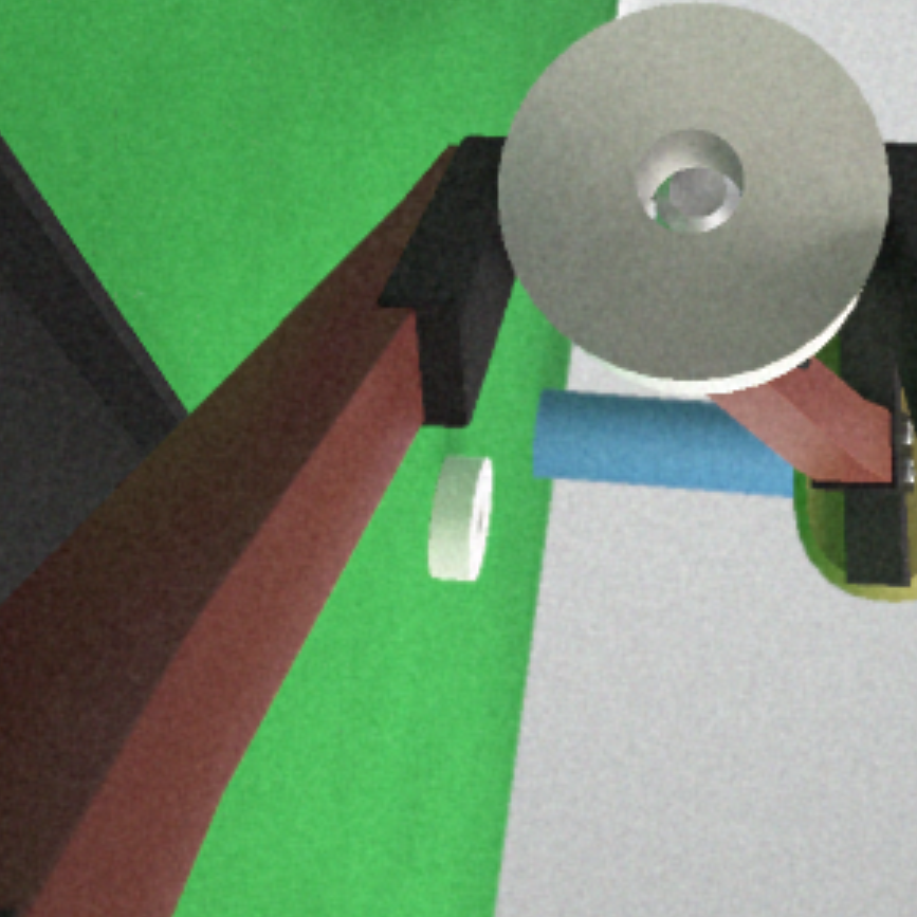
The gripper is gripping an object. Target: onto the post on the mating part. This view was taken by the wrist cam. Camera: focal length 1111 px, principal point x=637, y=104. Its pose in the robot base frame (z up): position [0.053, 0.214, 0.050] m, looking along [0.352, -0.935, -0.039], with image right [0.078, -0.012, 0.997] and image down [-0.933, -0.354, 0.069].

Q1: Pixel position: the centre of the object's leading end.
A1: x=697, y=213
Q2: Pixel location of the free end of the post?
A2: x=697, y=189
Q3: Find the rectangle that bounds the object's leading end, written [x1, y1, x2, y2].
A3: [524, 52, 875, 393]
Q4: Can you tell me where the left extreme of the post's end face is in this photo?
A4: x=669, y=188
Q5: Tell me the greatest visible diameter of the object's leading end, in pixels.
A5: 352
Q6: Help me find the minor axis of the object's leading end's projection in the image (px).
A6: 341
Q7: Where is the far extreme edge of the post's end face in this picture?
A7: x=698, y=162
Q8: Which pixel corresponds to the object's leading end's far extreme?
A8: x=701, y=51
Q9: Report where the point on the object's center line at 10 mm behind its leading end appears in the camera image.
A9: x=692, y=192
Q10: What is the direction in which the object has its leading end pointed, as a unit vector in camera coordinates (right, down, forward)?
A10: [0.11, 0.34, 0.93]
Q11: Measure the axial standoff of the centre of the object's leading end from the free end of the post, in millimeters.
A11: 3
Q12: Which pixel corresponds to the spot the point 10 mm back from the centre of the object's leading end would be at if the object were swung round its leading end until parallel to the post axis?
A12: x=697, y=191
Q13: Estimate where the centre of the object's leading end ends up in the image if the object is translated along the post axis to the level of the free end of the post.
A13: x=697, y=219
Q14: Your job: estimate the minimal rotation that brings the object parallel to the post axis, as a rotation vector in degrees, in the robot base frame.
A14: [3, 0, -1]
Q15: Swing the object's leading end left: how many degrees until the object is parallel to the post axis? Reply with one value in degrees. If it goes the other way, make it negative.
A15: 3
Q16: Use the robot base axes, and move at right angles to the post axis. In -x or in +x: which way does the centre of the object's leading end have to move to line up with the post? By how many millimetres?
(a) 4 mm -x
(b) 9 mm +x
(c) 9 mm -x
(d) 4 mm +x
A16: d
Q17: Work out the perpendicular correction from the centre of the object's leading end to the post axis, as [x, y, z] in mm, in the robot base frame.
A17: [4.0, 0.0, -0.2]
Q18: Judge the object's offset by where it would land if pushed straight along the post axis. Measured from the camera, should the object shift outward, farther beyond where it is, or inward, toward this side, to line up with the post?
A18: Outward
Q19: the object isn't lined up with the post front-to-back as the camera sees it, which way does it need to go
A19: back, away from the camera
